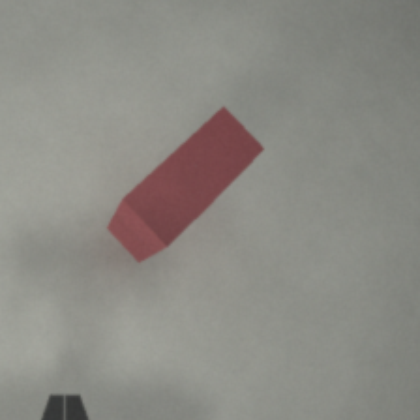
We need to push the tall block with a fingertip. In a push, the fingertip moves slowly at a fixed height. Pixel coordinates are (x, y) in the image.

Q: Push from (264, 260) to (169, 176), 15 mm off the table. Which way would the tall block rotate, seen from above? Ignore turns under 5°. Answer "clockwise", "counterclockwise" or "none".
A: counterclockwise
